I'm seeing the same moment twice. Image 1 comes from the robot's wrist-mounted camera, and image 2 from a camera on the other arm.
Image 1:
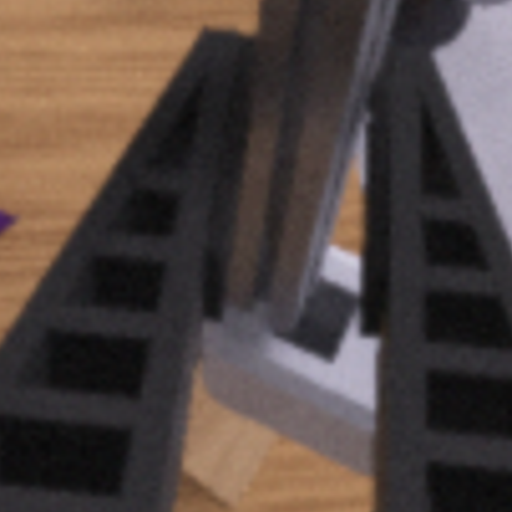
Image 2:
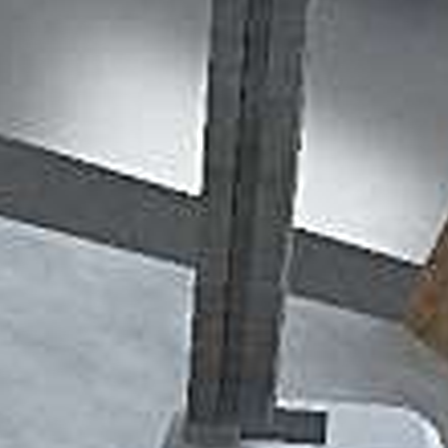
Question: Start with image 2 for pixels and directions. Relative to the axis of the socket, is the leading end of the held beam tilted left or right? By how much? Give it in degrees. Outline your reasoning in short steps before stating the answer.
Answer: Leading end at (232, 412)
30 mm back along its center line: (251, 168)
If it were straight, that would be at (244, 168)
The difference has a component of 7.0 px right
At about 8.82 px/mm, that's 7.0 / 8.82 = 0.8 mm
Its rear end leans asin(0.8 / 30) = 2° that way, so its leading end points left
Answer: left, 2°

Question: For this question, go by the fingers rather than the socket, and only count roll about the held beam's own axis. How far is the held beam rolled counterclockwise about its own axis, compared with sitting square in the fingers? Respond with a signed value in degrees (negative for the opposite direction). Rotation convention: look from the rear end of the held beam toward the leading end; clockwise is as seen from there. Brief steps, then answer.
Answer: Across its leading end, its midline runs from (192, 407) to (272, 417)
Square in the fingers, that would run from (192, 413) to (271, 410)
So it's rolled about 22° clockwise
Answer: -22
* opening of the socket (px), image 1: (312, 313)
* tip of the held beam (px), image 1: (273, 288)
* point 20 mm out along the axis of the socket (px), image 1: (322, 265)
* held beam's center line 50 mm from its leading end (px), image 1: (301, 149)
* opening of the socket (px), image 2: (283, 424)
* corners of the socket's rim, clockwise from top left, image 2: (242, 405), (327, 411), (326, 446), (235, 439)
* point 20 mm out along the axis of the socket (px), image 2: (293, 267)
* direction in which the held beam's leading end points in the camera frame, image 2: [-0.08, 0.91, 0.41]
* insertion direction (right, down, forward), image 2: [-0.05, 0.91, 0.41]
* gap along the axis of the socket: 1.0 mm
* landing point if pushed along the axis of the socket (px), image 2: (232, 419)
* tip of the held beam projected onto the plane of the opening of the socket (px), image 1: (273, 291)
